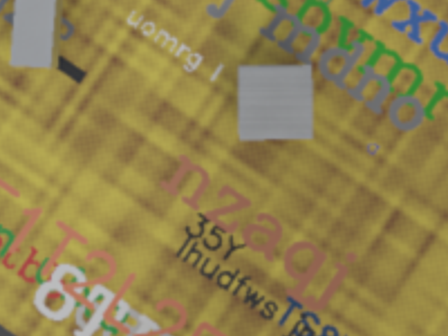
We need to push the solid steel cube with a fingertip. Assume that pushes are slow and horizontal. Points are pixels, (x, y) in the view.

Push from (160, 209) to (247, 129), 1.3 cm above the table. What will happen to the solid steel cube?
It slides along with almost no turn.
